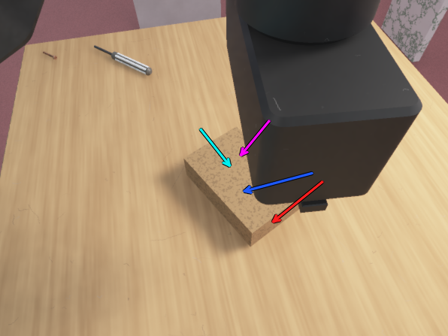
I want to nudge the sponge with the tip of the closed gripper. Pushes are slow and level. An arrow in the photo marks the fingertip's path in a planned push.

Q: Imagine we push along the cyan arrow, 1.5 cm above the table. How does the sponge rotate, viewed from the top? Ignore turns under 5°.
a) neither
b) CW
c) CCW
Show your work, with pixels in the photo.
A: The push goes from (200, 129) to (229, 165).
In the photo, it goes mostly down.
The center of mass is at (242, 182).
The push's line passes through the center of mass.
Pushing down, through the center of mass, slides it with almost no turn.
Answer: a
